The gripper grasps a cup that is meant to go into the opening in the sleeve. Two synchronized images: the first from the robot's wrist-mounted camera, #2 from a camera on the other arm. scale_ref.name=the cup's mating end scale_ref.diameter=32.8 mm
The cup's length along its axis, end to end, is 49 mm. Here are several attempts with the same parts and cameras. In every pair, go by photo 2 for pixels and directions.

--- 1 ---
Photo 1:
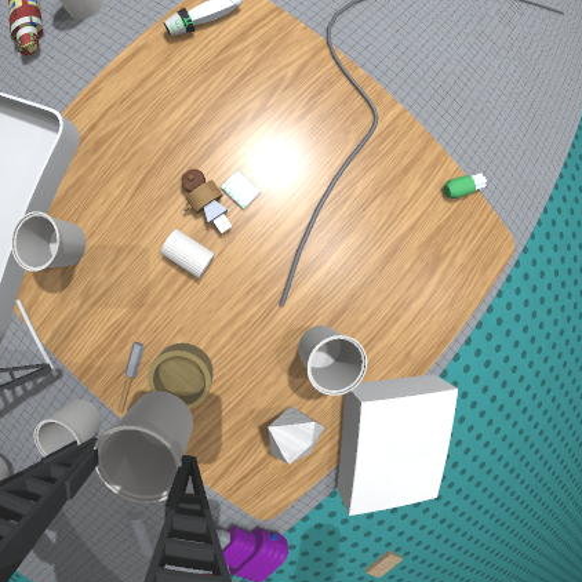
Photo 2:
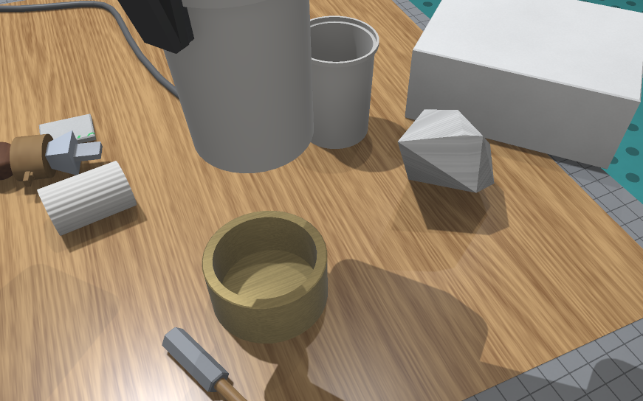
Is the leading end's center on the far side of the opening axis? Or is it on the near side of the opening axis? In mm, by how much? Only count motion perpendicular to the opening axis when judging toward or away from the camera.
1.4 mm to the near side

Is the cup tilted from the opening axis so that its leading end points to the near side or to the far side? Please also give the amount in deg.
1 degree to the far side
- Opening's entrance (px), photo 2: (265,255)

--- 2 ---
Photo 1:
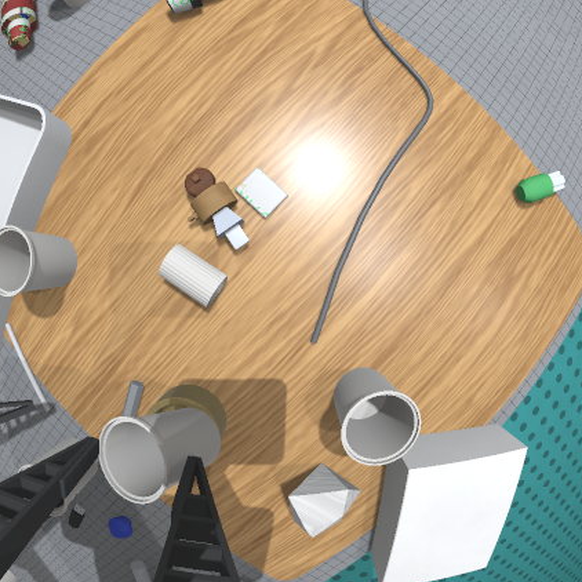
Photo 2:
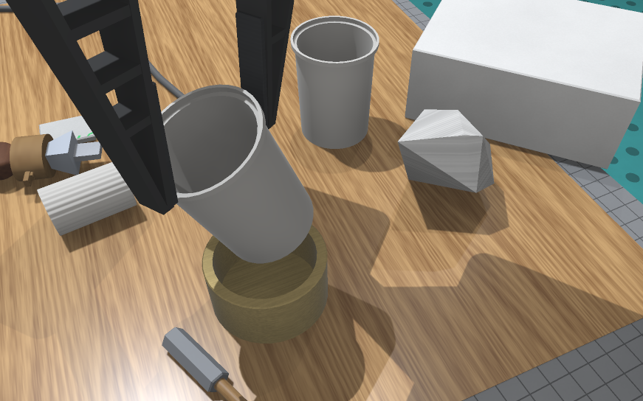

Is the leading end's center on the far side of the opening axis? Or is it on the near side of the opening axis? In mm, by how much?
8.7 mm to the far side

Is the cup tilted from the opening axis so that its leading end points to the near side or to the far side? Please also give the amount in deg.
9 degrees to the far side
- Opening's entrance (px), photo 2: (265,255)
